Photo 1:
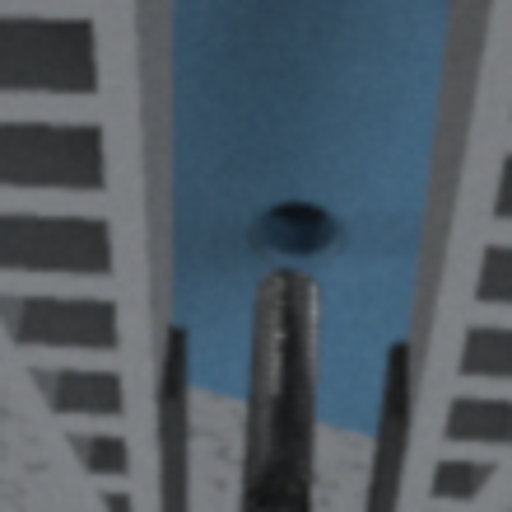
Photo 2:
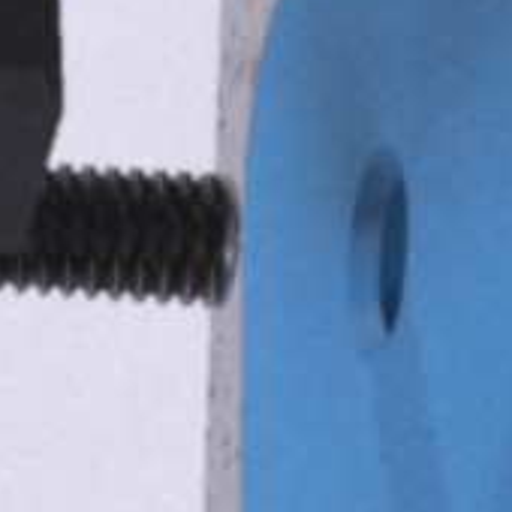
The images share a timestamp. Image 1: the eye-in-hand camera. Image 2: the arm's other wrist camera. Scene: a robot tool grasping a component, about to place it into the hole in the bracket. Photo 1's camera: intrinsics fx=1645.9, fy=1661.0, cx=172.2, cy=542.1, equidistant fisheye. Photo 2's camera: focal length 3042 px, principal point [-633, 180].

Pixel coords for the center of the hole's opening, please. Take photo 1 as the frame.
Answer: [297, 236]

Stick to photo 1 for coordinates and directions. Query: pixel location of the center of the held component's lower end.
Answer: [288, 289]

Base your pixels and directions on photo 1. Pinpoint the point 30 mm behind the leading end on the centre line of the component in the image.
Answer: [276, 491]

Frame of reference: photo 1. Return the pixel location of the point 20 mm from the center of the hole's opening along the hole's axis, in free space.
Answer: [289, 359]

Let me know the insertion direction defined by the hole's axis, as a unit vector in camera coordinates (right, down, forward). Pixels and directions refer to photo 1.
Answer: [0.09, -0.82, 0.57]

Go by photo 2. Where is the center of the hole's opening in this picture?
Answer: [376, 254]

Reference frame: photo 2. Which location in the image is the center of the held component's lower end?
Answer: [225, 241]

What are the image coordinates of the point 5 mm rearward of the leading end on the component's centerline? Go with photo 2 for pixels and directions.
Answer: [135, 235]

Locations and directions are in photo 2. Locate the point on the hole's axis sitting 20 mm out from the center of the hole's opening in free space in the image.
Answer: [13, 225]

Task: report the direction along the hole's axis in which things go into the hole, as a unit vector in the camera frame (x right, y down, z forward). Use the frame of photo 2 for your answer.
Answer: [0.99, 0.08, -0.06]

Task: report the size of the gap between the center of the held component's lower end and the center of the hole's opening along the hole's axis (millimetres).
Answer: 8.1 mm

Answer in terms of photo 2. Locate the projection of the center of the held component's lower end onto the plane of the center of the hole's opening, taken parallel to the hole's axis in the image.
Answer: [370, 253]

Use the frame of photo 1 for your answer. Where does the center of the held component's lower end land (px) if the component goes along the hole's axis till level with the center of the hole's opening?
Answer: [291, 241]

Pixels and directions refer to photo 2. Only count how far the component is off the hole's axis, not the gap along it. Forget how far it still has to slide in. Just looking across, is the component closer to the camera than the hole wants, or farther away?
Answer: farther away

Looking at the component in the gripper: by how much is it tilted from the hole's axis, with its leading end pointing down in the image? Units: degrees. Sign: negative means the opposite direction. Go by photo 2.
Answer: 0
